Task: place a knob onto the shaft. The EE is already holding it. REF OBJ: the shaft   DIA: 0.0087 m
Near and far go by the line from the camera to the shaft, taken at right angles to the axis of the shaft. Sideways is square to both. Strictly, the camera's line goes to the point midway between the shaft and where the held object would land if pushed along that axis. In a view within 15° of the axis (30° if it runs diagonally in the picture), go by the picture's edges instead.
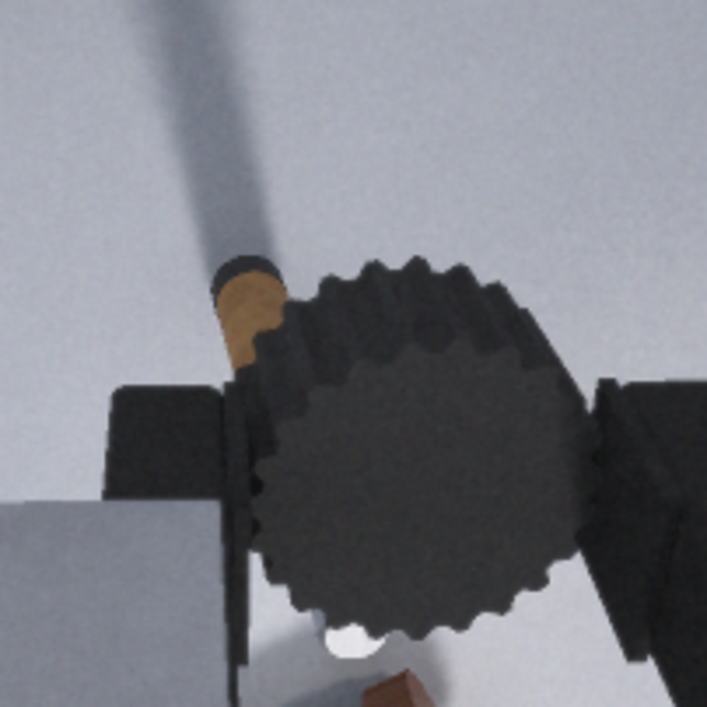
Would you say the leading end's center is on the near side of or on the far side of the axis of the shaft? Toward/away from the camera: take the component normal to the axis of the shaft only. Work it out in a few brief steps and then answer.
Leading end at [389, 408], shaft at [356, 635]
Gap along the axis ≈ 1.0 mm
Pushed straight on, it lands at [387, 403]
Its miss has a component of 207.9 px to the near side
Scale that way ≈ 7.0 px/mm
Offset = 207.9 / 7.0 = 29.7 mm
=> near side
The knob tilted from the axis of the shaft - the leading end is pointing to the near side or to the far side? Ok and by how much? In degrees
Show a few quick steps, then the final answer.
Leading end at [389, 408]
10 mm back along its center line: [410, 461]
If it were straight, that would be at [413, 464]
The difference has a component of 3.7 px to the near side
At about 8.22 px/mm, that's 3.7 / 8.22 = 0.5 mm
Its back end leans asin(0.5 / 10) = 3° that way, so its leading end points to the far side
=> 3° to the far side
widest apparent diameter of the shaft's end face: 62 px
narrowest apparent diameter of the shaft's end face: 45 px
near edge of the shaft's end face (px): [347, 614]
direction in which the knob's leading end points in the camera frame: [-0.08, -0.57, 0.82]
